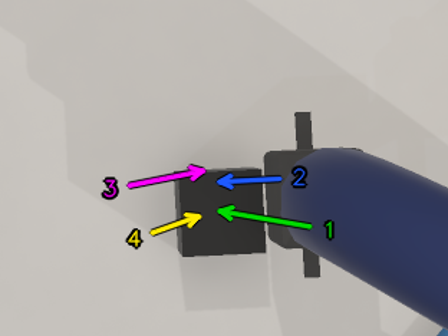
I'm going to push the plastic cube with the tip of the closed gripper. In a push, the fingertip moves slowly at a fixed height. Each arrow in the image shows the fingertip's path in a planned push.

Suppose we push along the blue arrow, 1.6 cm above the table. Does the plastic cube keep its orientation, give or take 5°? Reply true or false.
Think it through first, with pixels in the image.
The push goes from (279, 178) to (219, 181).
In the image, it goes mostly left.
The center of mass is at (218, 210).
The push's line passes above the center of mass.
Pushing left, above the center of mass, turns it counterclockwise.
Answer: false
